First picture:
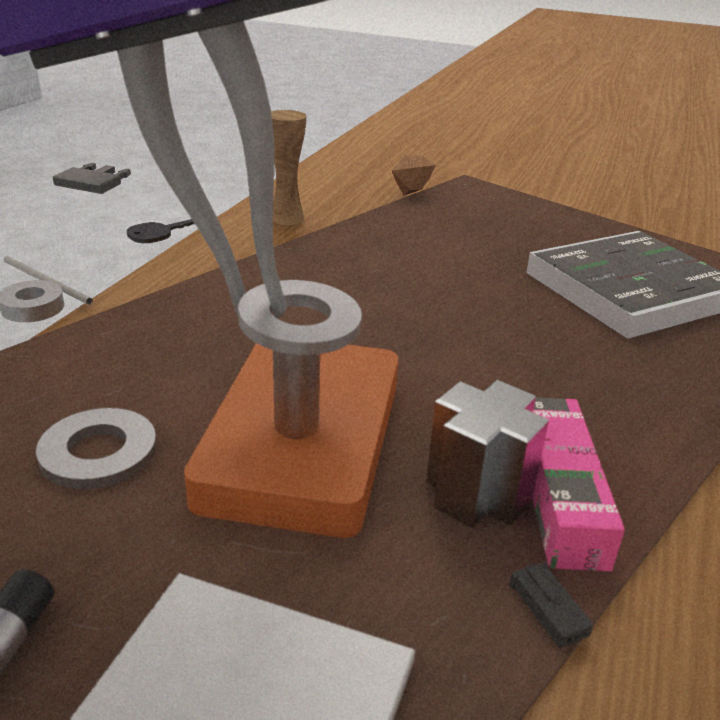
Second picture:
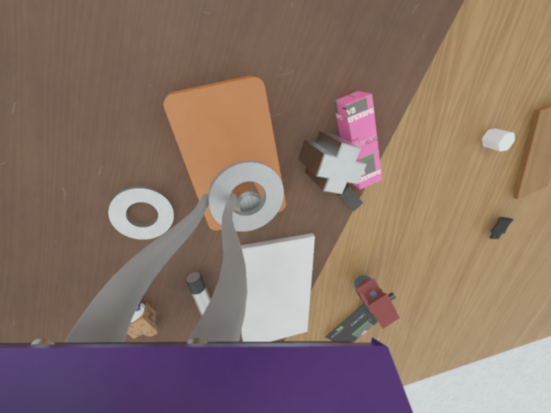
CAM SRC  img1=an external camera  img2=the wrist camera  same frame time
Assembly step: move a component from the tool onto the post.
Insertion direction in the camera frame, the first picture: [-0.05, 0.84, 0.53]
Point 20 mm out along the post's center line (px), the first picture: (296, 288)
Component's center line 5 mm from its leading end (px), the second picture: (247, 198)
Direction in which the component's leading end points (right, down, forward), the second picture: [-0.35, -0.45, 0.82]
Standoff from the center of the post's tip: 1.7 mm

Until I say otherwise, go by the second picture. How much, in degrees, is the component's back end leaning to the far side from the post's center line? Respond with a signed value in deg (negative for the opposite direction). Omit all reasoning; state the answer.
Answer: 1.2

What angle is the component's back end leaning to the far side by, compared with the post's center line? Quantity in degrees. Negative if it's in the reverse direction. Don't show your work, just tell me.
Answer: 1.2
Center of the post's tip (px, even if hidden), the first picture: (296, 337)
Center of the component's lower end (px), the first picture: (299, 321)

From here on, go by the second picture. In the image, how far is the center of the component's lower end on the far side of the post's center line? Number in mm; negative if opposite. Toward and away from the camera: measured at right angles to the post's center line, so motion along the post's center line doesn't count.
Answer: -8.7

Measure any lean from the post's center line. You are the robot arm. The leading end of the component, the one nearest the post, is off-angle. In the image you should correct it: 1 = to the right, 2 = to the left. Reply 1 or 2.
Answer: 1
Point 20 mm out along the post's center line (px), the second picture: (256, 221)
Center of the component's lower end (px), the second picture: (245, 195)
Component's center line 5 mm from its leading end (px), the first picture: (300, 310)
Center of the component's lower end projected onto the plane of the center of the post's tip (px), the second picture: (245, 193)
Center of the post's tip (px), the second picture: (250, 205)
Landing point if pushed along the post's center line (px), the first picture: (299, 325)
